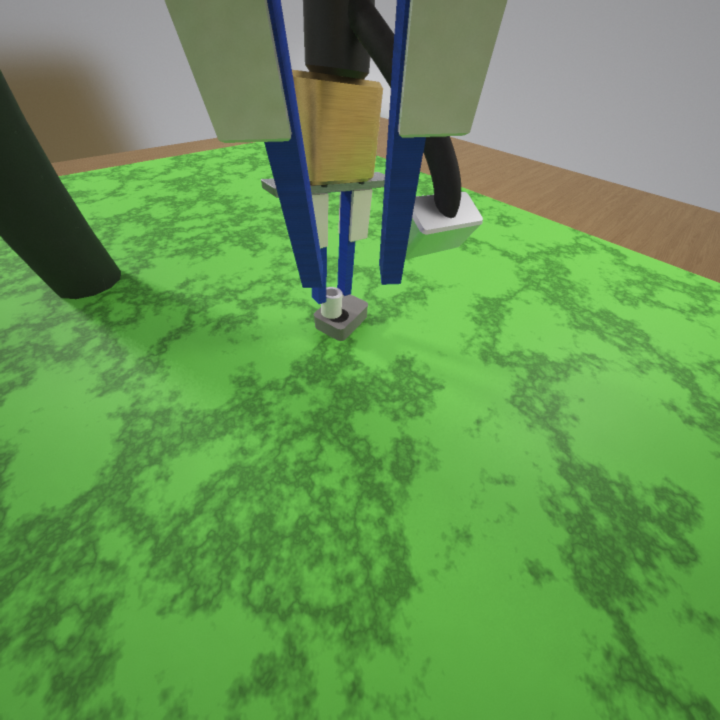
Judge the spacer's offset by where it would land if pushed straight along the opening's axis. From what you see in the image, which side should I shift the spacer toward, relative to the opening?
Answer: The right
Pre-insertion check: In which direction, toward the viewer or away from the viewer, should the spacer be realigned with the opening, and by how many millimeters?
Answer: Toward the viewer, 3.3 mm
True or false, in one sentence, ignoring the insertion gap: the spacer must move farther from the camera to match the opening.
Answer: False, it must not move farther from the camera.
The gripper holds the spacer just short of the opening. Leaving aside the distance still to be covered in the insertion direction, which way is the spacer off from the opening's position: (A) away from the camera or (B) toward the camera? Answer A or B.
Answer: A
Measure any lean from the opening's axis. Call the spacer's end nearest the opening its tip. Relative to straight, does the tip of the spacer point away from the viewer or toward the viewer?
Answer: toward
